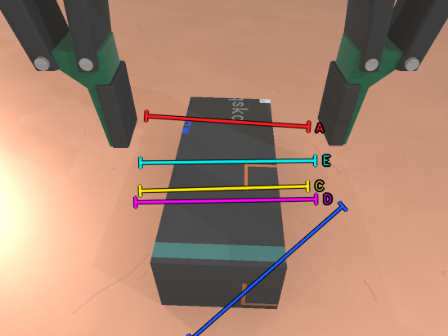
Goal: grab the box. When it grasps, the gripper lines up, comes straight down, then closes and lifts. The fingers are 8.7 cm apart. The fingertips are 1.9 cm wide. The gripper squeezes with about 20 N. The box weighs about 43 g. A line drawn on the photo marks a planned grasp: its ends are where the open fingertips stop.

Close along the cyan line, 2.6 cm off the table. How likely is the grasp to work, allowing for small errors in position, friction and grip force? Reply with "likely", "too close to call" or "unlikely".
likely
